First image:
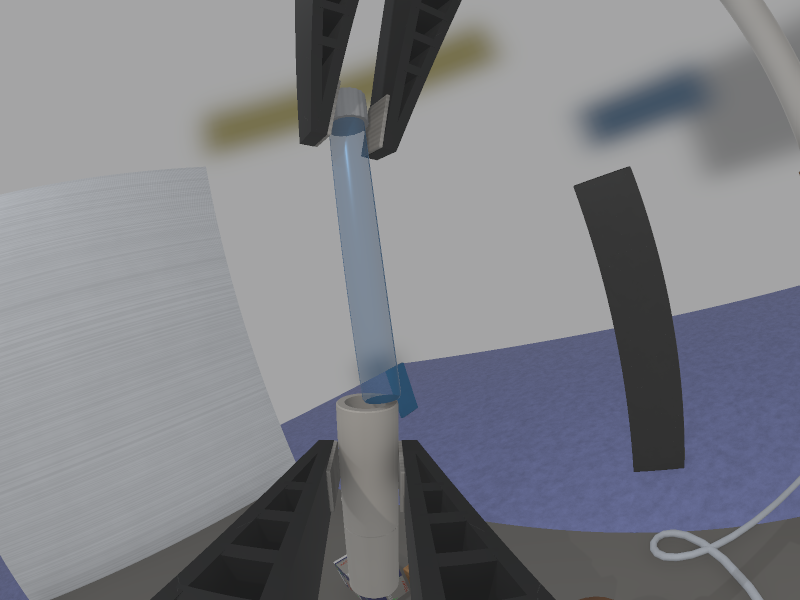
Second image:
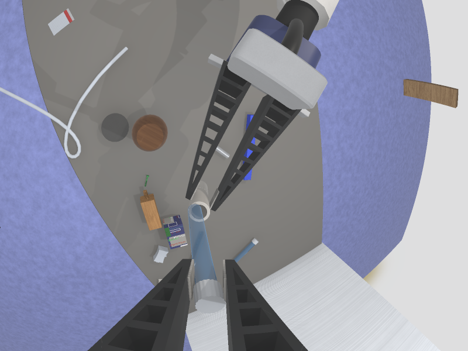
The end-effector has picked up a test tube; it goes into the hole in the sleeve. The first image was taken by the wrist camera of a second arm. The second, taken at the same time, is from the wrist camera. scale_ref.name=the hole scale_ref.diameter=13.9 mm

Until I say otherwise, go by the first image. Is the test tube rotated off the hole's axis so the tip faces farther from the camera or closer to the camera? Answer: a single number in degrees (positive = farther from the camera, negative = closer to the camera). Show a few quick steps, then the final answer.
If it were straight, the test tube would be seen about 72° from end-on
It's seen about 76° from end-on
Its tail end leans 76 - 72 = 4° farther from the camera, so its tip points closer to the camera
Answer: -4

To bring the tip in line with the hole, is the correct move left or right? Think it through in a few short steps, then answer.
Tip at [382, 399], hole at [367, 401]
Gap along the axis ≈ 0.9 mm
Pushed straight in, it lands at [382, 402]
Its miss has a component of 15.3 px right
Scale that way ≈ 3.27 px/mm
Offset = 15.3 / 3.27 = 4.7 mm
Answer: left

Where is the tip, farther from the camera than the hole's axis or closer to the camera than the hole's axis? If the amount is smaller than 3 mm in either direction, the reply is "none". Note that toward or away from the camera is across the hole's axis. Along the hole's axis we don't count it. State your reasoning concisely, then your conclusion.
The first image: tip at [382, 399], hole at [367, 401]
The second image: tip at [194, 209], hole at [199, 212]
Let g be the gap along the axis, d the offset away from the first image's camera, and s the offset to the right in the first image
s ≈ 4.7 mm
In the first image it looks 0.6 mm out along the axis: 0.95 g + 0.31 d - 0.01 s = 0.6
In the second image it looks -2.0 mm out along the axis: 0.37 g + 0.86 d - 0.36 s = -2.0
Solving: g = 0.9 mm, d = -0.8 mm
Answer: none

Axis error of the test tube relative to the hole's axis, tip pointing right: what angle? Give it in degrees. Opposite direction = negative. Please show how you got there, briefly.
Tip at [382, 399]
50 mm back along its center line: [359, 235]
If it were straight, that would be at [381, 232]
The difference has a component of 21.7 px left
At about 3.35 px/mm, that's 21.7 / 3.35 = 6.5 mm
Its tail end leans asin(6.5 / 50) = 7° that way, so its tip points right
Answer: +7

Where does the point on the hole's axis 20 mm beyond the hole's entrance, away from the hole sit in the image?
[365, 337]

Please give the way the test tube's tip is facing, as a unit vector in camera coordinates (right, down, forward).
[0.14, 0.99, 0.01]

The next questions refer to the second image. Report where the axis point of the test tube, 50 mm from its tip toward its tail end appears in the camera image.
[199, 245]

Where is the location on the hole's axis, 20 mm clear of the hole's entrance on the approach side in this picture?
[199, 221]

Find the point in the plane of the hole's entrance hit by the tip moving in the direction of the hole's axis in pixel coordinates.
[194, 209]
